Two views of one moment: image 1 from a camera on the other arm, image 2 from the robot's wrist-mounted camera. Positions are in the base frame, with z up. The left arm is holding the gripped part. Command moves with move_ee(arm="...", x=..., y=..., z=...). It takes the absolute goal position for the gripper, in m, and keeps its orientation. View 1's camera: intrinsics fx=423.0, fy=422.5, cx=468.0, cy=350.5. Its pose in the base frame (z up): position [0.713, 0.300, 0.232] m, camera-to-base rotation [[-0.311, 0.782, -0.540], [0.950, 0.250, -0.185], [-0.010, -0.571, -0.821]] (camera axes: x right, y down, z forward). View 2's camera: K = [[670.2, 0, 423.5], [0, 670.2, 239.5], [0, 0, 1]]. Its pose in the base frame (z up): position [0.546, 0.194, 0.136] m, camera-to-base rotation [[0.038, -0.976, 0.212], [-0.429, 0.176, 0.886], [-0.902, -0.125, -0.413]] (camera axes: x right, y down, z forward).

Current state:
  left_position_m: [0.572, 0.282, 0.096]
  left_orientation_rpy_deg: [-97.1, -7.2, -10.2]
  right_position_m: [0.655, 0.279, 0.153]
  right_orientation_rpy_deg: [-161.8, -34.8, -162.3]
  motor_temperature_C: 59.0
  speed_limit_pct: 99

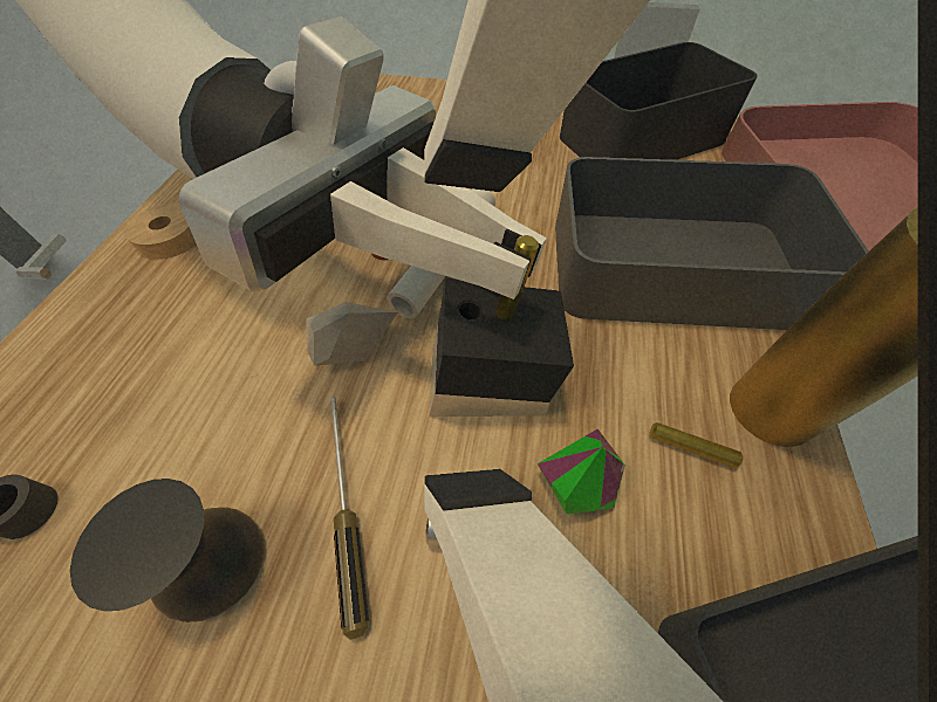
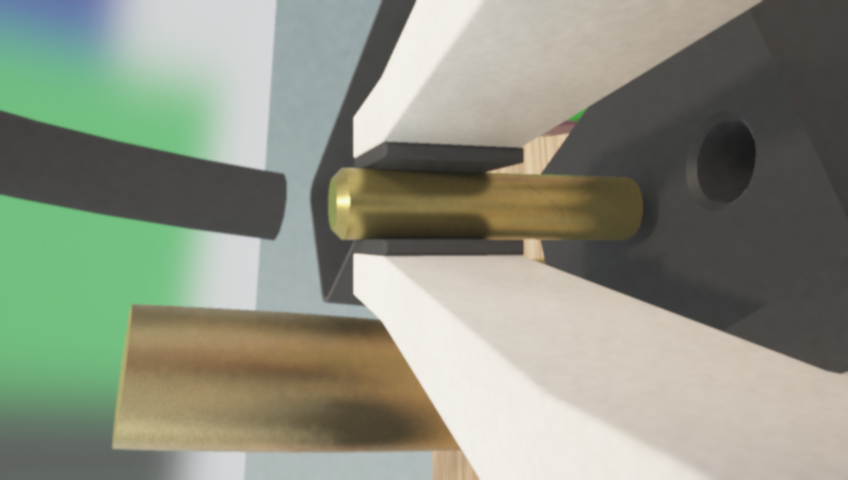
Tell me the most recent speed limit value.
99%

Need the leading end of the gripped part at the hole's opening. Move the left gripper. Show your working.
Now at [0.572, 0.282, 0.096]
Move by [0.003, -0.018, 0.001]
x: 0.572 + 0.003 = 0.575
y: 0.282 - 0.018 = 0.264
z: 0.096 + 0.001 = 0.097
Final answer: move_ee(arm="left", x=0.575, y=0.264, z=0.097)
